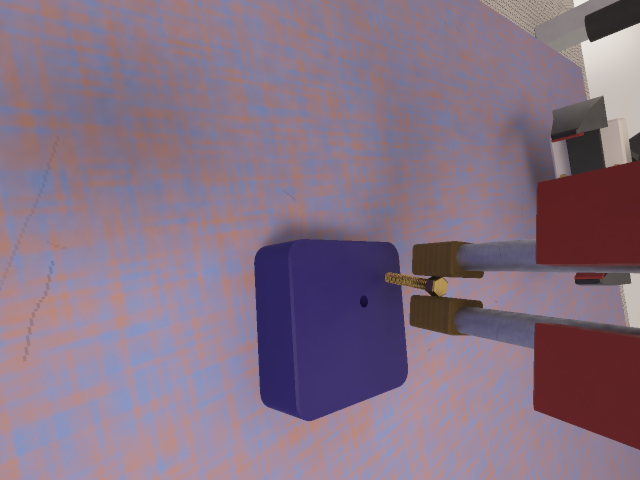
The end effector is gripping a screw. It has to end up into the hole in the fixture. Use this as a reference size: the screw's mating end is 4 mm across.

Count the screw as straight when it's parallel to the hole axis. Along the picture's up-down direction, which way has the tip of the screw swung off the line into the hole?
Upward
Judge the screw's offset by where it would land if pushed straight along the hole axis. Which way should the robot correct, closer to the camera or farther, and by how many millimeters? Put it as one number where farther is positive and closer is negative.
-12.1 mm
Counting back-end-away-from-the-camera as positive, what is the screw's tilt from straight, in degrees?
-17 degrees
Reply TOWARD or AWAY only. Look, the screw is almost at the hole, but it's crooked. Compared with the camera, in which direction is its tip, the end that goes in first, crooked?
AWAY
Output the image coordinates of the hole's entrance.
(363, 301)
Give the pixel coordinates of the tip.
(388, 277)
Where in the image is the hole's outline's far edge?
(367, 301)
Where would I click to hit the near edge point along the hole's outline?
(359, 301)
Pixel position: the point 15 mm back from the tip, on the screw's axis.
(413, 281)
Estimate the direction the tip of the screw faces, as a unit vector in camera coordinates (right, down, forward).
[-0.42, -0.03, 0.91]
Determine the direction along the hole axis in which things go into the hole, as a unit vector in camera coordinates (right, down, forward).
[-0.67, 0.11, 0.74]
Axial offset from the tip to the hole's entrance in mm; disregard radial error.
2.6 mm
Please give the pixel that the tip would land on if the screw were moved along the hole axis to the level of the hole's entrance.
(383, 277)
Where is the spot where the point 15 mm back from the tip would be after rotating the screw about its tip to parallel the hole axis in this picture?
(421, 275)
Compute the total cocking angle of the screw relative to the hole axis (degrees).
19
